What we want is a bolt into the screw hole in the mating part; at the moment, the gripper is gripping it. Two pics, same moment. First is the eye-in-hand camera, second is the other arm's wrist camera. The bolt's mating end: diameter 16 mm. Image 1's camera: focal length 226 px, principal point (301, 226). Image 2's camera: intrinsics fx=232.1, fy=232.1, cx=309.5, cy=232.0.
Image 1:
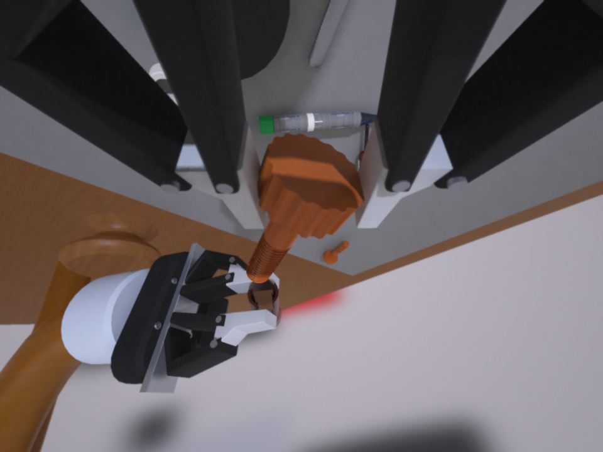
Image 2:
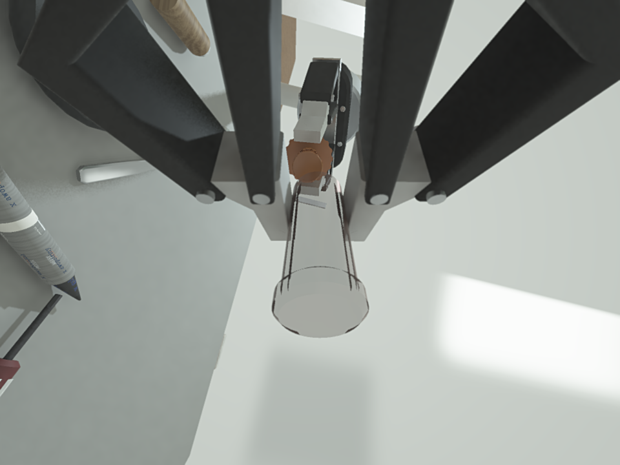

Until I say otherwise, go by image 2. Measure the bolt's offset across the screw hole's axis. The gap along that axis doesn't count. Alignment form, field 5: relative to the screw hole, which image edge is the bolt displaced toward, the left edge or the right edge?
Left edge

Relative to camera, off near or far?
Near

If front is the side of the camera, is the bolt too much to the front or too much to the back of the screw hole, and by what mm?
Too much to the front, 2 mm.

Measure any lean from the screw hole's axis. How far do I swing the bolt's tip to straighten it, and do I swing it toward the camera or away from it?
19.3°, away from the camera
